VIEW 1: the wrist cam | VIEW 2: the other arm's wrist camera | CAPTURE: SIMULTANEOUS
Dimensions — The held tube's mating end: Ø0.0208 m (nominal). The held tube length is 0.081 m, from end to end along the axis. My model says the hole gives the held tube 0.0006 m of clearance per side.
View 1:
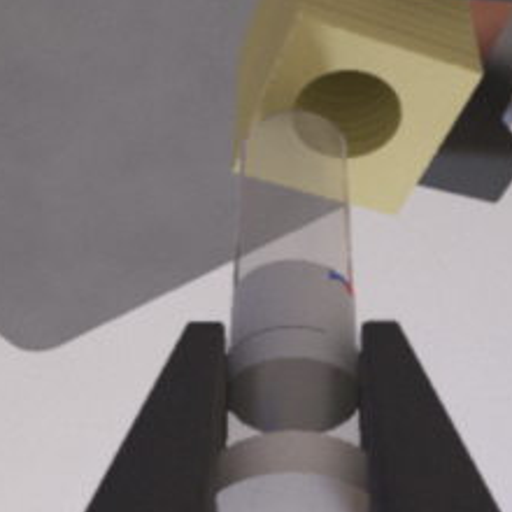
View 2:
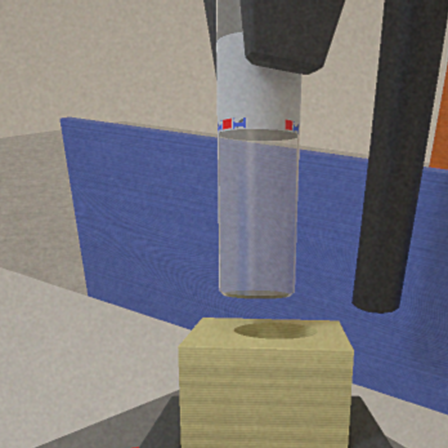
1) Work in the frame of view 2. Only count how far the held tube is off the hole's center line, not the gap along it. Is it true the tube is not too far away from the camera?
No
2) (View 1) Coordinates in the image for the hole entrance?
x=346, y=115
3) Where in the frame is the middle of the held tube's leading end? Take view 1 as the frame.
x=293, y=149
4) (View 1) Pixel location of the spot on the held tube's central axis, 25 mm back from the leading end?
x=293, y=239
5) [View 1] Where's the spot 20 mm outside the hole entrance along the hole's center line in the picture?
x=350, y=182
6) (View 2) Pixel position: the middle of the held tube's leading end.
x=257, y=294
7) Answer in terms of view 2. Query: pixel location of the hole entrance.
x=275, y=330
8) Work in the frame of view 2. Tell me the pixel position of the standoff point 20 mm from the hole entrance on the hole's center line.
x=277, y=252
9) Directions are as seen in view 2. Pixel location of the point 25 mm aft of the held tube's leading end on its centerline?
x=258, y=197
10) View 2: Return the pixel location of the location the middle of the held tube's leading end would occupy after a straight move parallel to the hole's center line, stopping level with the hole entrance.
x=256, y=323
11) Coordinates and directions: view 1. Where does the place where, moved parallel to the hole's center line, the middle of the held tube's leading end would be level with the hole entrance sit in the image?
x=293, y=123
